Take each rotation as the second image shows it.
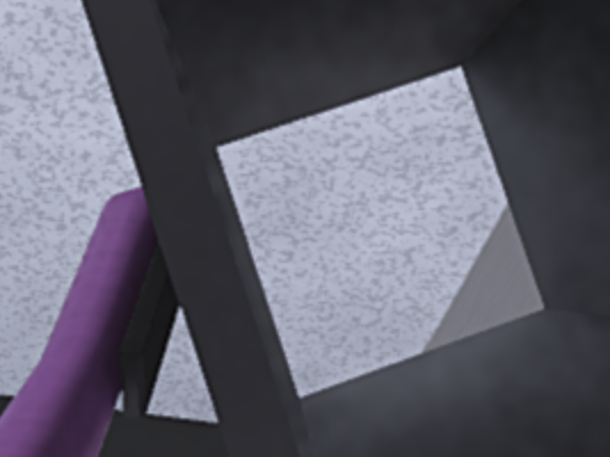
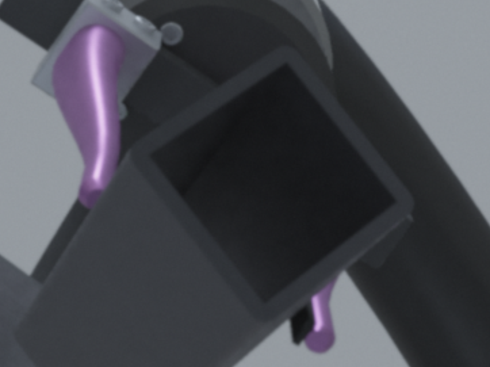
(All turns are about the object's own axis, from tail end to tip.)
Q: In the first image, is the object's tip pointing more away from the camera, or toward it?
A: away
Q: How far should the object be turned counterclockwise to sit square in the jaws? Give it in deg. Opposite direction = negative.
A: +23
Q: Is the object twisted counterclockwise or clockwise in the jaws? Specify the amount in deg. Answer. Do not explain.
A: clockwise, 23°
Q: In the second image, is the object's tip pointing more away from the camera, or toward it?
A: toward
